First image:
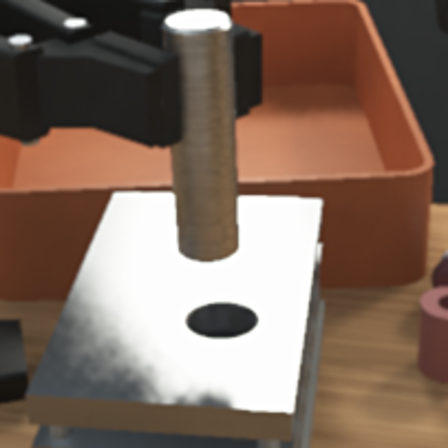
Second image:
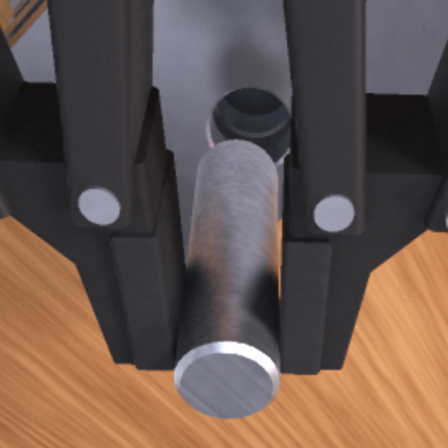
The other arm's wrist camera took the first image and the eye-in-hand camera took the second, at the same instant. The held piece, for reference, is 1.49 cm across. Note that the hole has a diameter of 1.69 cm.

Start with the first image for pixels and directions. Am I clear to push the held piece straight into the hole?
Not yet. Swing the held piece's back end 3° closer to the camera, pivoting on its tip. Shift the held piece 2.6 mm right. Then guide it straight in.
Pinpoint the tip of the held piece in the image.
(208, 251)
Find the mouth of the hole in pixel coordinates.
(221, 320)
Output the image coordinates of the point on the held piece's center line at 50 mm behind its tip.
(198, 41)
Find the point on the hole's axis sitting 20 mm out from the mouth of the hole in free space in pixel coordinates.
(220, 245)
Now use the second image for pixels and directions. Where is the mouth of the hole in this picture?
(251, 132)
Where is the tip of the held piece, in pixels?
(237, 177)
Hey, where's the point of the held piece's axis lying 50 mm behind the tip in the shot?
(228, 364)
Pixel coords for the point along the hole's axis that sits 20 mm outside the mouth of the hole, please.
(247, 191)
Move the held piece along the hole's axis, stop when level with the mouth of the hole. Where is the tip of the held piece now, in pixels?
(242, 122)
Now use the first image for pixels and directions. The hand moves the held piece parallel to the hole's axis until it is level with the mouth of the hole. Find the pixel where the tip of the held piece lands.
(210, 320)
